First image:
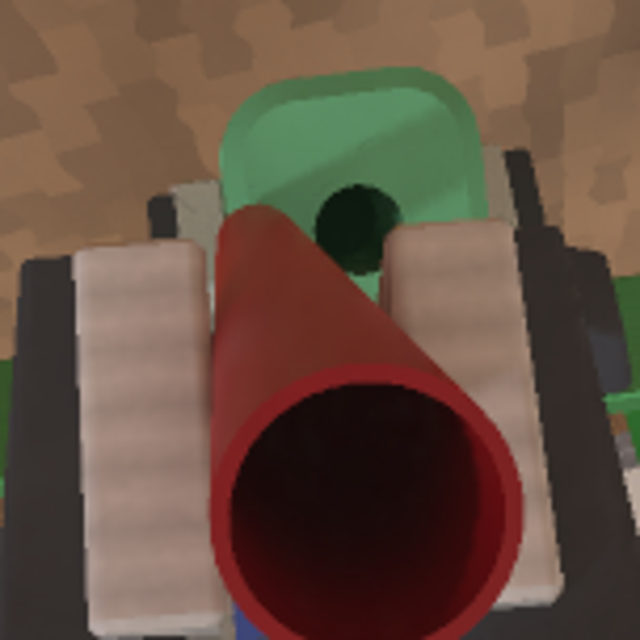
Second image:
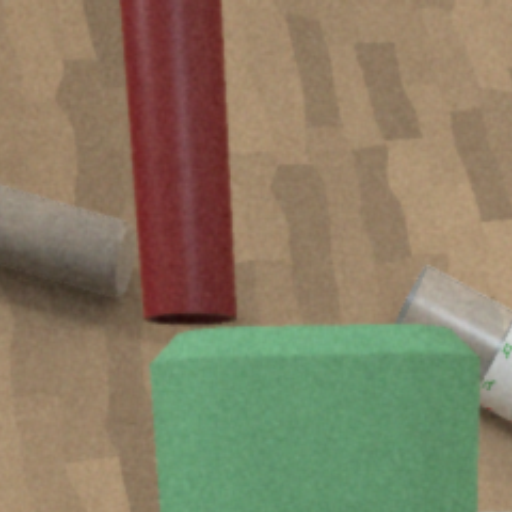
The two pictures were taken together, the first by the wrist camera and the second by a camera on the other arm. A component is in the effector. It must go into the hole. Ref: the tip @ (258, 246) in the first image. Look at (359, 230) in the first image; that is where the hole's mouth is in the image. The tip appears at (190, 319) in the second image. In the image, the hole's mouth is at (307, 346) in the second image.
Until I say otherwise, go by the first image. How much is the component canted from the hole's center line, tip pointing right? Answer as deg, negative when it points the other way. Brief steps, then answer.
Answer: Tip at (258, 246)
50 mm back along its center line: (275, 288)
If it were straight, that would be at (276, 287)
The difference has a component of 1.6 px left
At about 14.11 px/mm, that's 1.6 / 14.11 = 0.1 mm
Its tail end leans asin(0.1 / 50) = 0° that way
Answer: 0
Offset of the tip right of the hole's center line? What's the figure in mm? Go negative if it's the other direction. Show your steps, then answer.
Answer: Tip at (258, 246), hole at (359, 230)
Gap along the axis ≈ 2.5 mm
Pushed straight in, it lands at (257, 244)
Its miss has a component of 102.2 px left
Scale that way ≈ 9.68 px/mm
Offset = 102.2 / 9.68 = 10.6 mm
Answer: -10.6
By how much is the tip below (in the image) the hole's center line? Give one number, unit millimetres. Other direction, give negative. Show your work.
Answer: Tip at (258, 246), hole at (359, 230)
Gap along the axis ≈ 2.5 mm
Pushed straight in, it lands at (257, 244)
Its miss has a component of 13.7 px down in the image
Scale that way ≈ 9.71 px/mm
Offset = 13.7 / 9.71 = 1.4 mm
Answer: 1.4
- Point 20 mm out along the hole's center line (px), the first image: (379, 241)
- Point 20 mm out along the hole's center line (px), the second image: (300, 106)
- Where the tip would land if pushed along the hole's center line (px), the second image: (192, 348)
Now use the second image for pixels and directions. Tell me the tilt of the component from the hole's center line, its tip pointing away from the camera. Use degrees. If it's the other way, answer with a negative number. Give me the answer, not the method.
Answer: 0
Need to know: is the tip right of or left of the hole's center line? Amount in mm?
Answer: Left, 10.7 mm
